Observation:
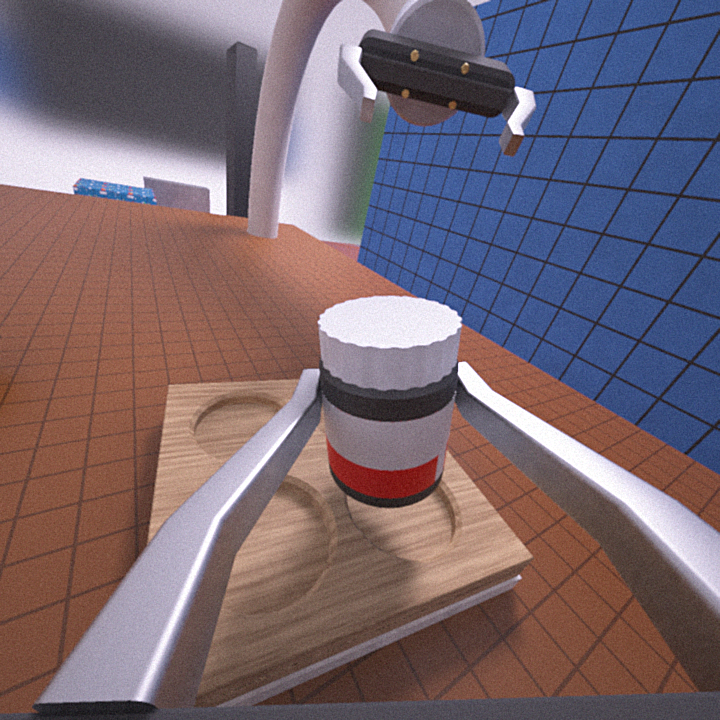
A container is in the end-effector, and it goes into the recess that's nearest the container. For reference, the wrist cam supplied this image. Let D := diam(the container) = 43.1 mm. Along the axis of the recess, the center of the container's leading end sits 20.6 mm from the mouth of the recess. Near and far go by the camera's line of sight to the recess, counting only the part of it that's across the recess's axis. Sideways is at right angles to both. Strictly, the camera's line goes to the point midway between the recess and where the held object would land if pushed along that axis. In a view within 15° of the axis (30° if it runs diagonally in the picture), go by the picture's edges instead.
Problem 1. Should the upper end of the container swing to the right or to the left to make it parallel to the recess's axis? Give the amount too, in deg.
13 deg right
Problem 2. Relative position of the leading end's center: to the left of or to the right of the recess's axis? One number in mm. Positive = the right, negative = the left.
-11.9
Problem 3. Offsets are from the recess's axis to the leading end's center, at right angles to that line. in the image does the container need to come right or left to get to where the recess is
right
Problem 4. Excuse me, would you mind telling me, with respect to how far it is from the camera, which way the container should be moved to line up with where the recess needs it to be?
Farther from the camera
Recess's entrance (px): [402, 499]
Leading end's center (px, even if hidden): [384, 462]
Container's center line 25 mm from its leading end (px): [386, 410]
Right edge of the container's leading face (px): [436, 478]
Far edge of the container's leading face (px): [399, 430]
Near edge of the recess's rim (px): [385, 547]
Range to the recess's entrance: 14.6 cm
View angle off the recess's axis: 42 deg
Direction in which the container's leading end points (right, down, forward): [0.04, 0.87, 0.50]
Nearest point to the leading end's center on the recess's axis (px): [417, 466]
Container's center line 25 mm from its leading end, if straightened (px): [403, 412]
